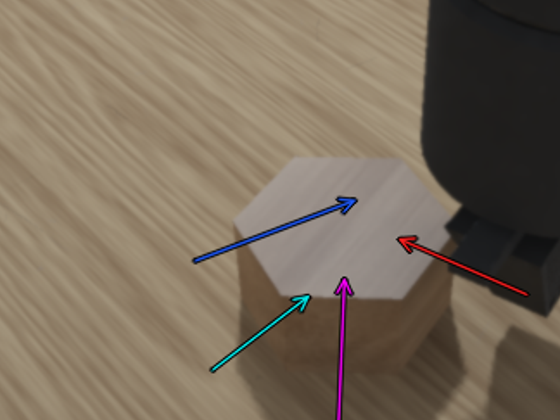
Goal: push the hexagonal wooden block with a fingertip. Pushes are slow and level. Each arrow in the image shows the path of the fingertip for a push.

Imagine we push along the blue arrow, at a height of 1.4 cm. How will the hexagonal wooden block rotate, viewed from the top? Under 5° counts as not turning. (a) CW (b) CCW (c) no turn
a
